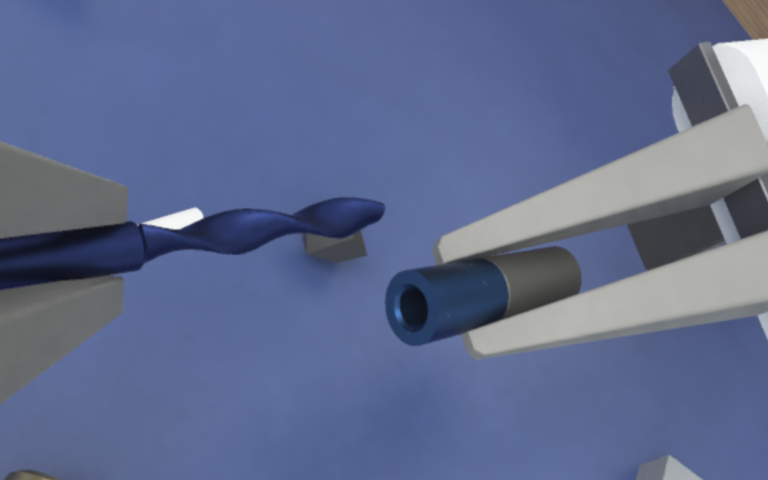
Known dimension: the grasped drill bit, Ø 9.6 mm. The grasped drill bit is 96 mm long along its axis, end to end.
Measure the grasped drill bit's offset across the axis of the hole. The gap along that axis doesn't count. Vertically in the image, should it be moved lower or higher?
Lower
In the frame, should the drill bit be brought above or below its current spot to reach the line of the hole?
Below
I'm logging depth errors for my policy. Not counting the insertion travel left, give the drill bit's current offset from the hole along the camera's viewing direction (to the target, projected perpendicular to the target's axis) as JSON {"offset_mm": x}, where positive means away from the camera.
{"offset_mm": 7}
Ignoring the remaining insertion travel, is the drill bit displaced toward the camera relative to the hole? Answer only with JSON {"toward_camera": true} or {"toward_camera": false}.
{"toward_camera": false}
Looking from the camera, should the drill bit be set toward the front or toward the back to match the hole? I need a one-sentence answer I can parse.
It should be set toward the front.
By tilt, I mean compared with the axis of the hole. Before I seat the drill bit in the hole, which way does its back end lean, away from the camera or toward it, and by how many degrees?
Away from the camera, by 6.5 degrees.
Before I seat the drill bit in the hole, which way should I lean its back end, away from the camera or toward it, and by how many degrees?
Toward the camera, by 6.5 degrees.
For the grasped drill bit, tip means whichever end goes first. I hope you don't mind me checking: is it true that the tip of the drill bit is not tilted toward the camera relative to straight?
No
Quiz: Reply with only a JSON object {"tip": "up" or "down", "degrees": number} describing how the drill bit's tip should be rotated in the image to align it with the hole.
{"tip": "down", "degrees": 2.2}
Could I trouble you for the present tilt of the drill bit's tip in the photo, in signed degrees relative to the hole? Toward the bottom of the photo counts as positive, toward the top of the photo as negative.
-2.2°
